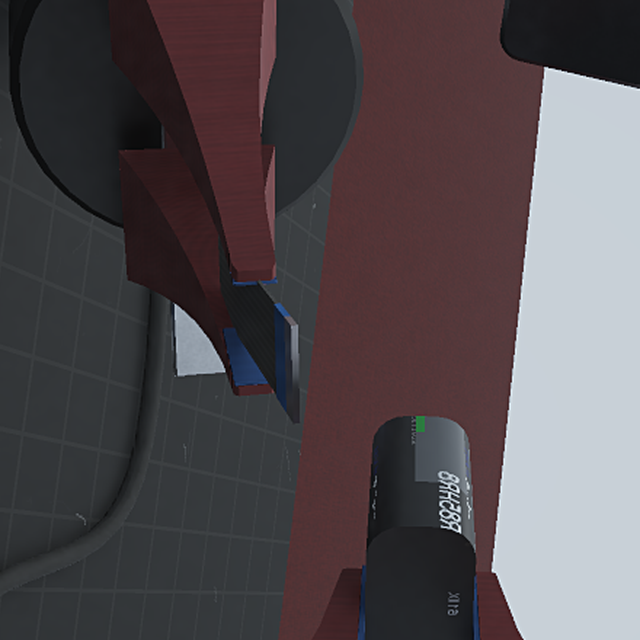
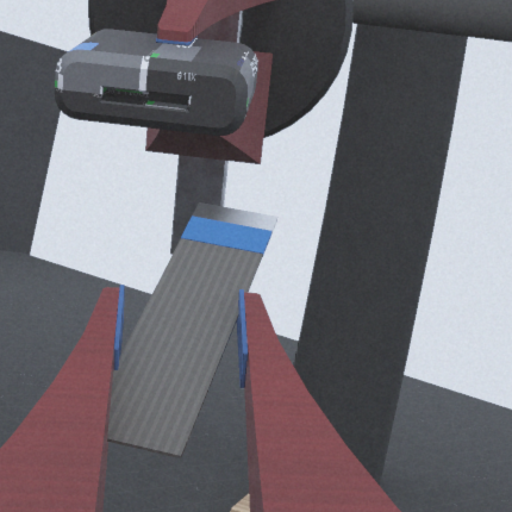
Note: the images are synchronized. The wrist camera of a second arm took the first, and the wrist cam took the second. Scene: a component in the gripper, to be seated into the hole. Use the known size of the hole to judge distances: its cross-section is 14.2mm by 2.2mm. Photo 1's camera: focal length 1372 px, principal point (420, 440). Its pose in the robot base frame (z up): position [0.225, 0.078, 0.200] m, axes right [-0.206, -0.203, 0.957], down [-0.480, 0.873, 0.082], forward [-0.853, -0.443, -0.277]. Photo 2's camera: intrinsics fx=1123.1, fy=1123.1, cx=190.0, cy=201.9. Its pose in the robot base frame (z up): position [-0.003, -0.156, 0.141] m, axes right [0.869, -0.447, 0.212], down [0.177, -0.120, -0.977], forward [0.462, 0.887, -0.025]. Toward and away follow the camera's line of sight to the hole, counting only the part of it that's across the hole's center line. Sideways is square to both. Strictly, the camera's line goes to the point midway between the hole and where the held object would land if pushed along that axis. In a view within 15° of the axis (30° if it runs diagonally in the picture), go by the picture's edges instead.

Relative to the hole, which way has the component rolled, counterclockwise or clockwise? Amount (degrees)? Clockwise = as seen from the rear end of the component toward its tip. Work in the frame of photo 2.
0 degrees
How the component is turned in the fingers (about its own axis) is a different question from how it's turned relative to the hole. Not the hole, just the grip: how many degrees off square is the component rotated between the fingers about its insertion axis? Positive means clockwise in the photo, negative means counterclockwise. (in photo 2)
-2°
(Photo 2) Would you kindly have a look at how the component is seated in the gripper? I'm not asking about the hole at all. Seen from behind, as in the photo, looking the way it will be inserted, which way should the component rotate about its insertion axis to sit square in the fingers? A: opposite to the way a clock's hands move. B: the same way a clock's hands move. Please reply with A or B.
B
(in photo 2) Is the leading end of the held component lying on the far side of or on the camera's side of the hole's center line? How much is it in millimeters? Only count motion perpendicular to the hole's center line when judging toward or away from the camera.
Far side, 7.8 mm
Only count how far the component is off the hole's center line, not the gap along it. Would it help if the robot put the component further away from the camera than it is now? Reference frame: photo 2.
No
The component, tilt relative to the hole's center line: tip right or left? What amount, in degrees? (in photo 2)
Right, 1 degree
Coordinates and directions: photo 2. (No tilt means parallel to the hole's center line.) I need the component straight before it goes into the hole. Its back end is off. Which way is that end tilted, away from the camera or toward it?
Away from the camera.
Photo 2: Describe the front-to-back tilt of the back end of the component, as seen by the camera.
Leaning away from the camera
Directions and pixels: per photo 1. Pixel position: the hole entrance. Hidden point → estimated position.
(412, 522)
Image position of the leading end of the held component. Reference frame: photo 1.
(295, 375)
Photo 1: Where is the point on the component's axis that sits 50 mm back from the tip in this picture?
(223, 274)
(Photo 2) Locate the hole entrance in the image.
(144, 99)
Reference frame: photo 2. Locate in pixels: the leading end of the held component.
(238, 211)
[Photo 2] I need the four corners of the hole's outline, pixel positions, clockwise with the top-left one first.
(102, 87), (189, 97), (187, 110), (101, 100)
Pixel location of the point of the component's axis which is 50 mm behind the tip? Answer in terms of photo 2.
(136, 432)
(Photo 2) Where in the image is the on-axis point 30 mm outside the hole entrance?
(109, 142)
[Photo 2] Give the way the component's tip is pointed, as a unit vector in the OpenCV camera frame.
[0.28, -0.54, 0.79]
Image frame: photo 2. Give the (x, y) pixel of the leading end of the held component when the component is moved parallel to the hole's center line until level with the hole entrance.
(241, 200)
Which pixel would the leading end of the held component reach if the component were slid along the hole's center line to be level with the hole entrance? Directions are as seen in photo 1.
(291, 399)
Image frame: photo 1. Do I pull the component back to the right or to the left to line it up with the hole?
right
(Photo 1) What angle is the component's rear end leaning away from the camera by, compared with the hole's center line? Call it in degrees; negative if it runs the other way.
10
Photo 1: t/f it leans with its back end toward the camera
false
